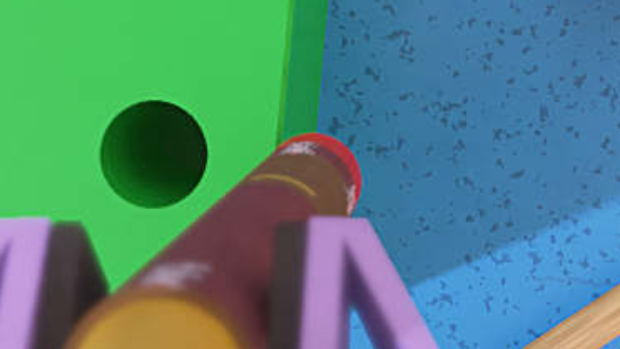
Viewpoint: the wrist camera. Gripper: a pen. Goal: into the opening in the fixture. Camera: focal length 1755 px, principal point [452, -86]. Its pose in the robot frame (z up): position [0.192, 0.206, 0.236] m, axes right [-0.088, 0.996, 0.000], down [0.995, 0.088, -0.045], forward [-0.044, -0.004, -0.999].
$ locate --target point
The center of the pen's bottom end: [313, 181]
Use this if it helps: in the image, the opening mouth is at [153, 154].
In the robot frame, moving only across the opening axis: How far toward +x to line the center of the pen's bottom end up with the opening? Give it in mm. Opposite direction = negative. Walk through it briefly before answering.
Move to the right ≈ -16.8 mm, along [-0.09, 1.00, 0.00]
Move toward the bottom of the picture ≈ -2.8 mm, along [1.00, 0.09, 0.00]
x: -16.8 × -0.09 + -2.8 × 1.0 = -1.3 mm
=> -1.3
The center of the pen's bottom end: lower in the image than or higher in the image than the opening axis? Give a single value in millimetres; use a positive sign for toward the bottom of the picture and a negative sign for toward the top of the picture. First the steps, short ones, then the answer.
Leading end at [313, 181], opening at [153, 154]
Gap along the axis ≈ 0.2 mm
Pushed straight in, it lands at [313, 180]
Its miss has a component of 26.4 px toward the bottom of the picture
Scale that way ≈ 9.59 px/mm
Offset = 26.4 / 9.59 = 2.8 mm
=> +2.8
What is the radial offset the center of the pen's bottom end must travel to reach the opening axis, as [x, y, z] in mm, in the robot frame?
[-1.3, -17.0, 0.0]
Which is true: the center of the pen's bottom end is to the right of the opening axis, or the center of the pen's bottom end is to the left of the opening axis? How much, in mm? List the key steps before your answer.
Leading end at [313, 181], opening at [153, 154]
Gap along the axis ≈ 0.2 mm
Pushed straight in, it lands at [313, 180]
Its miss has a component of 160.1 px to the right
Scale that way ≈ 9.54 px/mm
Offset = 160.1 / 9.54 = 16.8 mm
=> Right, 16.8 mm
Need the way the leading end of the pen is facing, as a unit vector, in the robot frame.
[0.00, 0.00, -1.00]
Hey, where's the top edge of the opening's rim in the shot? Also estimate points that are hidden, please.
[154, 100]
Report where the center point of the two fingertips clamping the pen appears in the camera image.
[190, 250]
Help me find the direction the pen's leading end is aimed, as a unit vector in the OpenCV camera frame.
[0.00, 0.04, 1.00]
